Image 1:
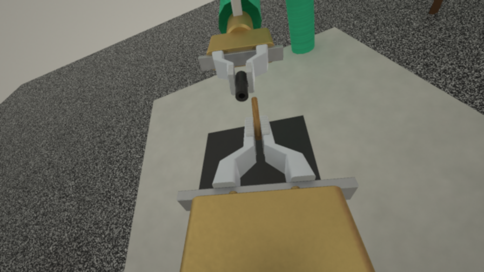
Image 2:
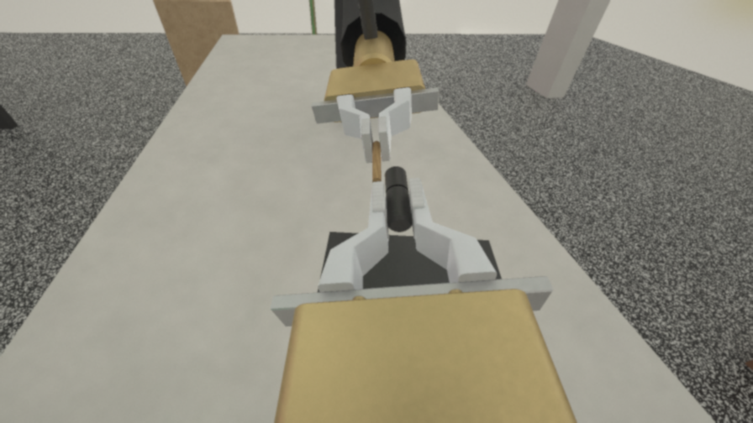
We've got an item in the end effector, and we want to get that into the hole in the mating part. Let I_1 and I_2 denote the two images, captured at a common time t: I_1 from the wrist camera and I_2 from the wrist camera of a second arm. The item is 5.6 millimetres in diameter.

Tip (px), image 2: [376, 181]
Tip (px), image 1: [254, 99]
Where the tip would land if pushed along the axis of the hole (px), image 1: [254, 98]
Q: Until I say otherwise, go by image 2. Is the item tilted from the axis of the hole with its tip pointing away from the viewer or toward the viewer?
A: Toward
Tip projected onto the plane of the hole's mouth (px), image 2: [376, 182]
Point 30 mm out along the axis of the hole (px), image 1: [242, 117]
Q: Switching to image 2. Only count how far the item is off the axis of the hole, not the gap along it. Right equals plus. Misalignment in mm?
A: -10.9 mm
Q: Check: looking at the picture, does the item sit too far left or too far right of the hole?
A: Too far left
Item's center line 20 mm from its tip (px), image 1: [255, 114]
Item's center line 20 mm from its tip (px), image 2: [376, 163]
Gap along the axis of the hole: 0.4 mm
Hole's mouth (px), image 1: [241, 96]
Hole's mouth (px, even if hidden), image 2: [395, 174]
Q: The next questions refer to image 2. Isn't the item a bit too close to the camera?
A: No
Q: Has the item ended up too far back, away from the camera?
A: Yes
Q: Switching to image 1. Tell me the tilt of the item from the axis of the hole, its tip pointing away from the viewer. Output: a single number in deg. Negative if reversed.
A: -6
